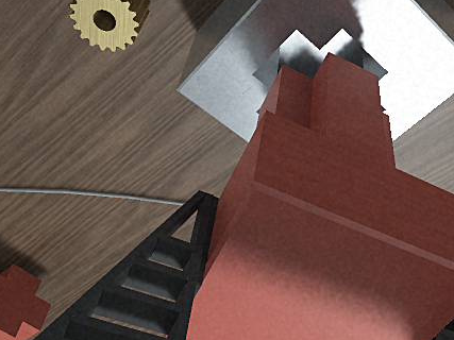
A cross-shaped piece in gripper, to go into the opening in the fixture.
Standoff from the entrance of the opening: 15 mm
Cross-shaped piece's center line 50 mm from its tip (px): (321, 211)
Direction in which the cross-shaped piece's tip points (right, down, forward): [0.02, -0.65, 0.76]
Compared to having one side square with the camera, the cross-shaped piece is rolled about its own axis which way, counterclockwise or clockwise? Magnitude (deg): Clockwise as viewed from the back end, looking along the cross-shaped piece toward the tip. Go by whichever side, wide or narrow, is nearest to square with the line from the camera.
Clockwise, 26°
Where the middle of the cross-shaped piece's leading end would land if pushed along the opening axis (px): (324, 88)
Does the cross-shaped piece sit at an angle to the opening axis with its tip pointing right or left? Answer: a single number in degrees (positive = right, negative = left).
+1
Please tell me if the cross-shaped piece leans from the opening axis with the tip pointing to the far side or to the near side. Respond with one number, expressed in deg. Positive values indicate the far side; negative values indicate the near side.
+1
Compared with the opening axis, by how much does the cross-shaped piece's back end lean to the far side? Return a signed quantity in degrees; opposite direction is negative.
-1
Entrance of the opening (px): (320, 92)
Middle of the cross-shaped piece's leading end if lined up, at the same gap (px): (320, 115)
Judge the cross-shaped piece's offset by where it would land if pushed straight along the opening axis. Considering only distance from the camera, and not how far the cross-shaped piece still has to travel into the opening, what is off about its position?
It is too close to the camera
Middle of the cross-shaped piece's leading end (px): (324, 111)
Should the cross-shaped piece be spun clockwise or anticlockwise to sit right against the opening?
clockwise
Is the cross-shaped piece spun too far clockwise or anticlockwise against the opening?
anticlockwise
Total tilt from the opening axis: 2°
